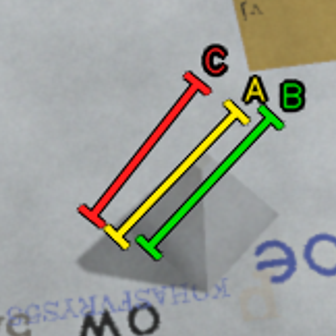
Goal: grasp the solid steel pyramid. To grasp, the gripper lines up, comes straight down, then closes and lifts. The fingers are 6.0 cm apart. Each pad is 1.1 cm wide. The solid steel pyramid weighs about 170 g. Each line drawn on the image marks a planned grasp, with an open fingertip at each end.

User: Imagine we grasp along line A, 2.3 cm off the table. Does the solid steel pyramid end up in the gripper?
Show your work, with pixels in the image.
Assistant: Open fingertips: [116, 236] and [236, 112]
Way in: clear.
The fingers overlap it by 1.6 cm from their tips.
Width at the pads: 1.8 cm
Once gripped, the pads press on it about 20° from head-on.
Weight: about 170 g
Center of mass: [200, 203], 0.6 cm horizontally from the middle of where it's gripped
The pads can hold that.
Answer: Yes.
